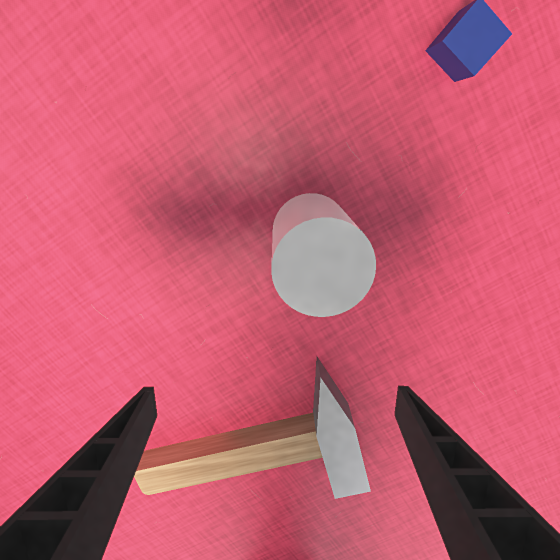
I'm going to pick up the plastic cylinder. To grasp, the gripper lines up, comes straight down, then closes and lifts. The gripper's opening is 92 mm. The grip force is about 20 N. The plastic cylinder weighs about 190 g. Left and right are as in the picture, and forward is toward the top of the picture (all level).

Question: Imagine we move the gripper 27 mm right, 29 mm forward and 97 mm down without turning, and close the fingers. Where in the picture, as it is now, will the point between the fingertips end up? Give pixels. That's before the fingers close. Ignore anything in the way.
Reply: [321, 255]

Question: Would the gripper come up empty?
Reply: No

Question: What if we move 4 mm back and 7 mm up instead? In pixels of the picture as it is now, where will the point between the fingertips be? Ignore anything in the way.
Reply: [276, 421]

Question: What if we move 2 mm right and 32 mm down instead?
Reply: [280, 356]
